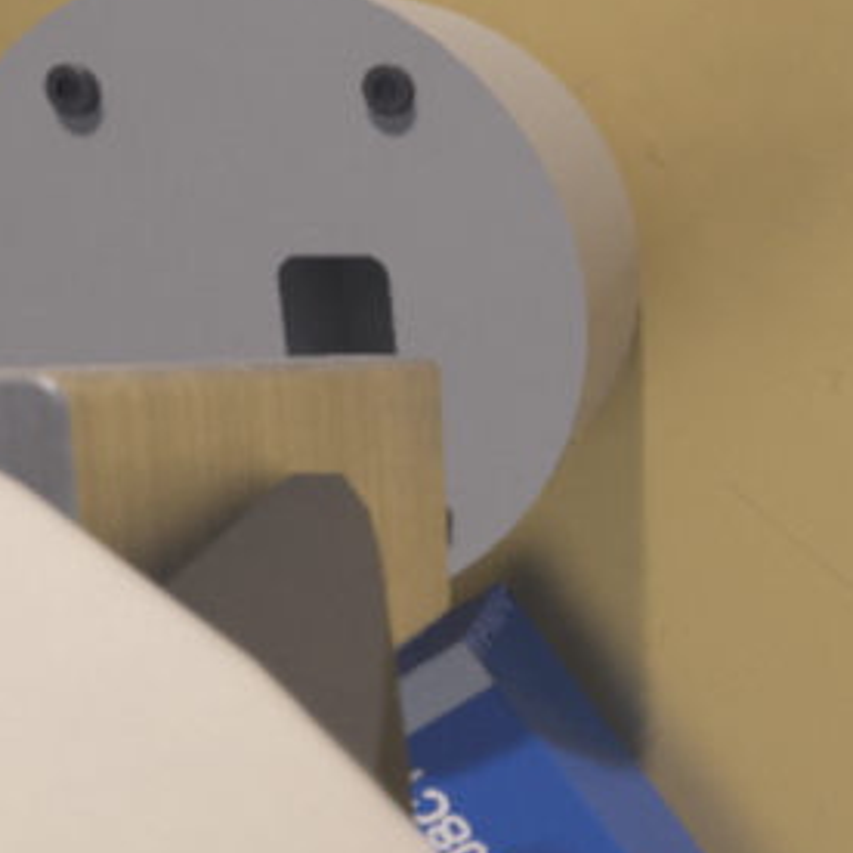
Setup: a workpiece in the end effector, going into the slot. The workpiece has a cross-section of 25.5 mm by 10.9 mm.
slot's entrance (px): (343,371)
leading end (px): (390,488)
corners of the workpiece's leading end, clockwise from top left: (327,355), (441,355), (451,617), (340,617)
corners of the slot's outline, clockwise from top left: (274,254), (387,254), (409,483), (302,483)
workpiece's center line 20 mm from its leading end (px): (312,516)
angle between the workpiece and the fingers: 15 degrees
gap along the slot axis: 3.48 cm
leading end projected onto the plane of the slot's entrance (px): (477,408)
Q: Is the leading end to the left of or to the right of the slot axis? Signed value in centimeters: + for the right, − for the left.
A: 1.58
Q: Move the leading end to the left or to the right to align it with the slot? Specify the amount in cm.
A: 1.58 cm left
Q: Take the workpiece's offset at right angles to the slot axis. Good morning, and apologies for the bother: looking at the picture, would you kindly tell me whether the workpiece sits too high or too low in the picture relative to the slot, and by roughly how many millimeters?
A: Too low, by 4.5 mm
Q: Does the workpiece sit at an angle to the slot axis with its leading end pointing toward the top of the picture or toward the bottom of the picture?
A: down
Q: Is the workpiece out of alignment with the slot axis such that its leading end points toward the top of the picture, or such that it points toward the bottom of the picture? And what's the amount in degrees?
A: 10 degrees down
